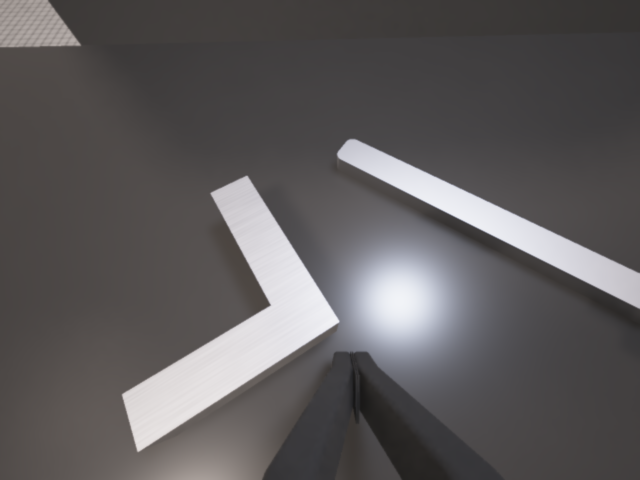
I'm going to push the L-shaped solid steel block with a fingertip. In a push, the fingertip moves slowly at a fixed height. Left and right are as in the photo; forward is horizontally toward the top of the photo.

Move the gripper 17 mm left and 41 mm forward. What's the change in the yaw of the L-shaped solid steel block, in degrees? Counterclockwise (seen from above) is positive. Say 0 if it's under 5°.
23
